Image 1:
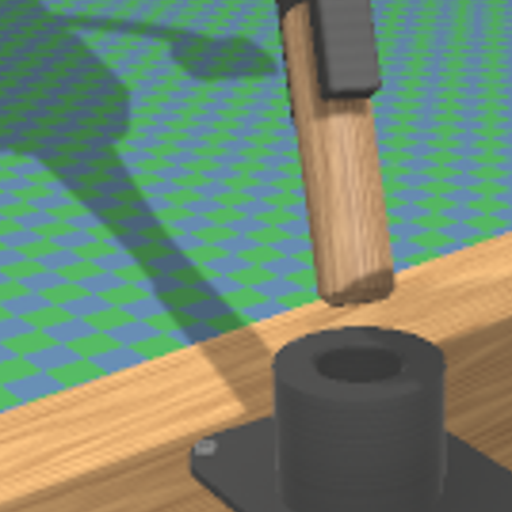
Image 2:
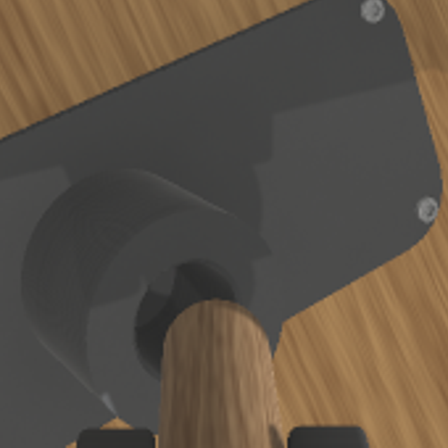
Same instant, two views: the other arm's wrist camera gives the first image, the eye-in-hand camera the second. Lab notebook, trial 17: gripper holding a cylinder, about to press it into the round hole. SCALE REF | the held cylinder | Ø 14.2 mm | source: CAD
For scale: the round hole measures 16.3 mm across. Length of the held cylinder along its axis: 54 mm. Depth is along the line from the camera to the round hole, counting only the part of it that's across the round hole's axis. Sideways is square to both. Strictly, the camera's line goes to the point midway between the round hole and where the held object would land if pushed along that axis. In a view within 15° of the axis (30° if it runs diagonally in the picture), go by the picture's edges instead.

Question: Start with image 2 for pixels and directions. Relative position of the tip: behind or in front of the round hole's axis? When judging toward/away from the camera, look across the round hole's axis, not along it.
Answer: In front

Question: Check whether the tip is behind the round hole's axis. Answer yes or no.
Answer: No

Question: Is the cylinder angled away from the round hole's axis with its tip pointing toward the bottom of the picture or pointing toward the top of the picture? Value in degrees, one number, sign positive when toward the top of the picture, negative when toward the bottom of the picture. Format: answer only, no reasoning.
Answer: 17

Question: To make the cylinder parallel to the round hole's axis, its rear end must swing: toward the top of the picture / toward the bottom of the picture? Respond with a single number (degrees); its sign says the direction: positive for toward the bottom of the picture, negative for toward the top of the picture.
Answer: -17

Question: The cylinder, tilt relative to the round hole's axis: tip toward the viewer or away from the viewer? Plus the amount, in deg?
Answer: 22° away

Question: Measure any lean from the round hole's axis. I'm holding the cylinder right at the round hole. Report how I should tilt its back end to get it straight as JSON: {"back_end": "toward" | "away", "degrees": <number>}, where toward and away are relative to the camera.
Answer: {"back_end": "away", "degrees": 22}
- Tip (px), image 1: (358, 302)
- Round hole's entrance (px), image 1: (359, 361)
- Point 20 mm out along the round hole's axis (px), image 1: (358, 259)
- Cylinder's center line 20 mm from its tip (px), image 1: (344, 193)
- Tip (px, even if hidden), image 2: (216, 347)
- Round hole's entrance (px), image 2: (189, 321)
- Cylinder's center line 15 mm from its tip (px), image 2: (218, 394)
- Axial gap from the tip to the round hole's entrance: 11.0 mm
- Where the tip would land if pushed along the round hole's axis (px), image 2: (179, 320)
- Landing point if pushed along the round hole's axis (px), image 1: (359, 357)
